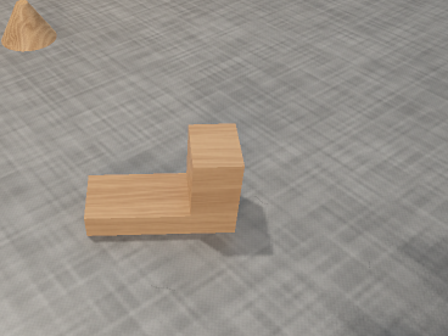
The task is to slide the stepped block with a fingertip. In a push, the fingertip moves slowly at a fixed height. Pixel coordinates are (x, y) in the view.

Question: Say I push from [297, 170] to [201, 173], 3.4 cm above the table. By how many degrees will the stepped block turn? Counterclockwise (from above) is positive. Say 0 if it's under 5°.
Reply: -6
